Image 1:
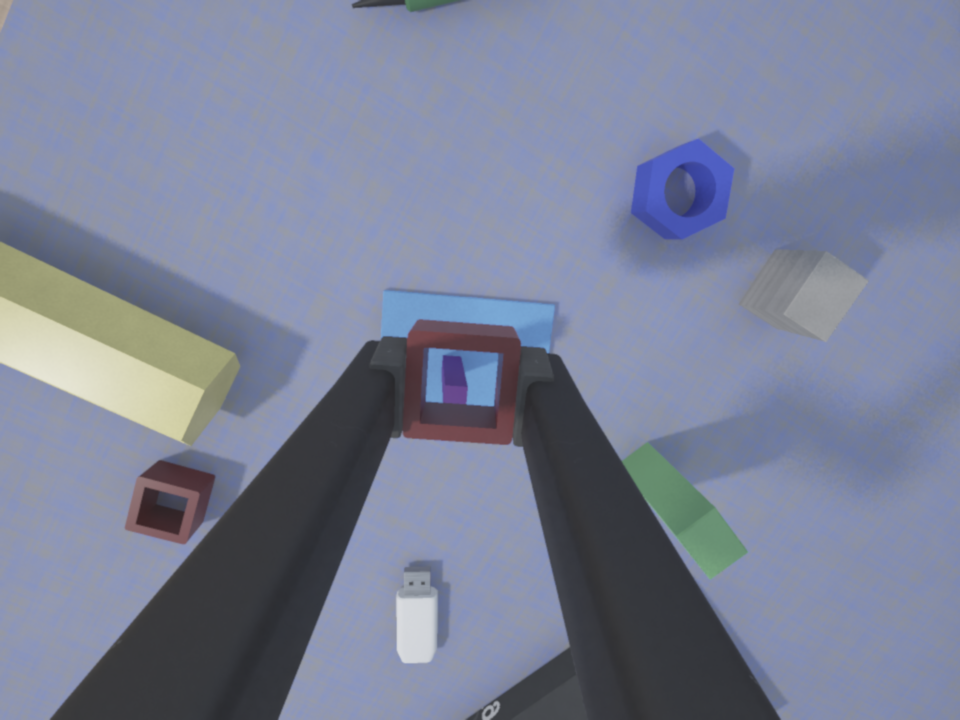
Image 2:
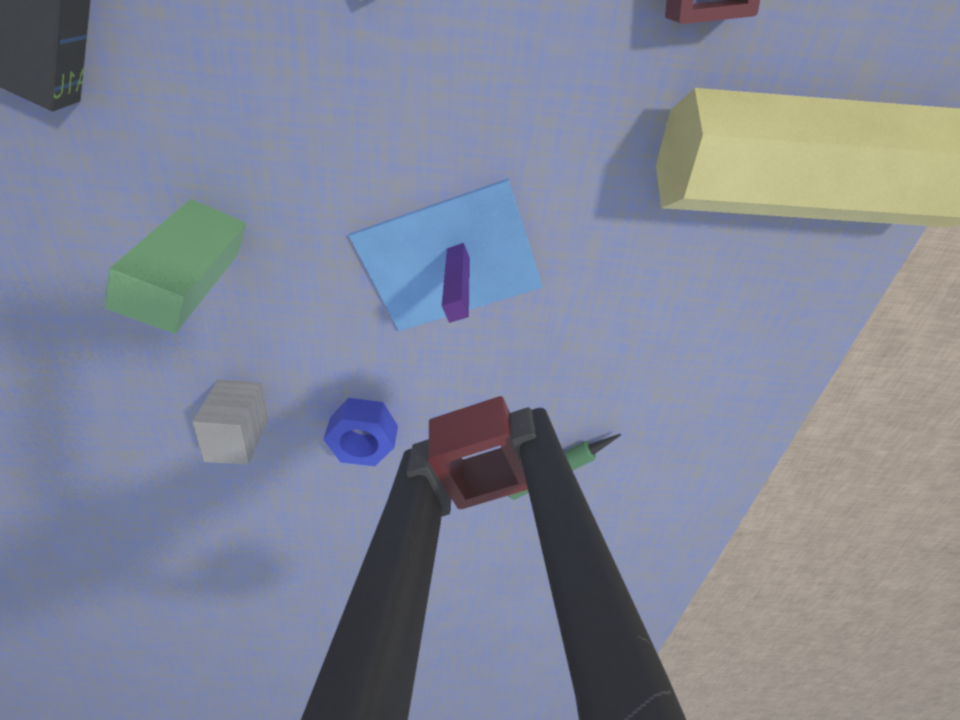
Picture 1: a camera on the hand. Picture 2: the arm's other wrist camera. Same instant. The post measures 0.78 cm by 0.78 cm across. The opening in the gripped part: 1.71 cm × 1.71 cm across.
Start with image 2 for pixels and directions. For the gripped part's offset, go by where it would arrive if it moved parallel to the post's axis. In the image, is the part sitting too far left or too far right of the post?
Right
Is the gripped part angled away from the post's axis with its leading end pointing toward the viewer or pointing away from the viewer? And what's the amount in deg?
away, 1.5°
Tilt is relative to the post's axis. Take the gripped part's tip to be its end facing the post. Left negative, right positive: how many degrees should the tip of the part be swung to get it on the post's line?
3.6°
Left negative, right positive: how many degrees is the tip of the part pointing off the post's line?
-3.6°
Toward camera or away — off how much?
18 mm away from the camera.
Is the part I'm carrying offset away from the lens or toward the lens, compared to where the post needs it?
It's offset away from the lens.
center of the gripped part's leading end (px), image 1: (462, 370)
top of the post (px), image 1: (455, 397)
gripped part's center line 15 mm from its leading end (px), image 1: (461, 386)
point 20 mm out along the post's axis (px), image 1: (458, 416)
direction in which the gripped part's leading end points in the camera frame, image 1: [-0.01, -0.22, 0.98]
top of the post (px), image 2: (455, 311)
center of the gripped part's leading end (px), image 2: (478, 433)
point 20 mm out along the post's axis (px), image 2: (453, 343)
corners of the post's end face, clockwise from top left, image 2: (441, 306), (461, 299), (469, 317), (449, 323)
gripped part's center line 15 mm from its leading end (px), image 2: (481, 469)
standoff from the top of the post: 44 mm
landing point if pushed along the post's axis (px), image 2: (477, 352)
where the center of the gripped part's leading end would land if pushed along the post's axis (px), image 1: (455, 338)
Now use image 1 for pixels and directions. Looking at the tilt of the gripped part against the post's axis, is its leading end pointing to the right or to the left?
right
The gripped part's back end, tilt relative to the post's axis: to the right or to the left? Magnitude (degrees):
left, 3.8°
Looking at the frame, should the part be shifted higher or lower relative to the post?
Lower
